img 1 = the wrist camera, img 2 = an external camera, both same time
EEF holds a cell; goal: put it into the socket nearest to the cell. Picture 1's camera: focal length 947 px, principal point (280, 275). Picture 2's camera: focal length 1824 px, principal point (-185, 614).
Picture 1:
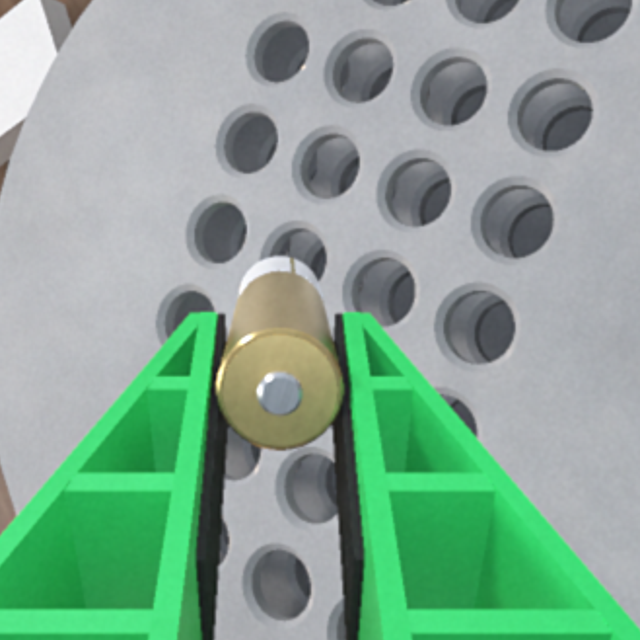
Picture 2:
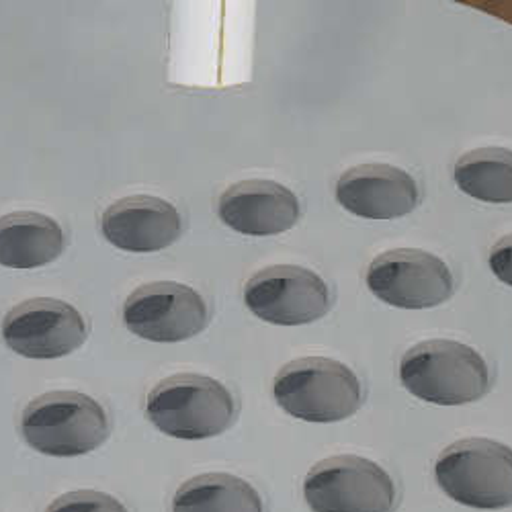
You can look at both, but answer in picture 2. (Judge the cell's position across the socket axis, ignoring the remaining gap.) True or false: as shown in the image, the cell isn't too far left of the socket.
True

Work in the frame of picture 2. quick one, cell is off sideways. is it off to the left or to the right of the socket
to the right

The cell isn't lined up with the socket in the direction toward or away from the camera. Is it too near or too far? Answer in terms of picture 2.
Too far

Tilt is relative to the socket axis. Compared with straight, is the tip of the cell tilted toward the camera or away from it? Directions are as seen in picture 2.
The tip is tilted 33.5° toward the camera.
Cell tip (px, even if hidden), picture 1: (280, 296)
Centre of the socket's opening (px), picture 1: (380, 291)
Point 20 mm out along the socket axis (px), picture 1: (324, 276)
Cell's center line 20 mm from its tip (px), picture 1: (280, 329)
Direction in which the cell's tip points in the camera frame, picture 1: [0.00, -0.15, 0.99]
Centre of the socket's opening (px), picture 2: (164, 305)
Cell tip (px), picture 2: (208, 82)
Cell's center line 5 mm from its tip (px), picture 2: (210, 40)
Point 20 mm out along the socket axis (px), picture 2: (175, 202)
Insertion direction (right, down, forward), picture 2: [0.09, 0.53, 0.84]
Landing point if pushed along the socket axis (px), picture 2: (185, 283)
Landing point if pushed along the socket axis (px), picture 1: (391, 319)
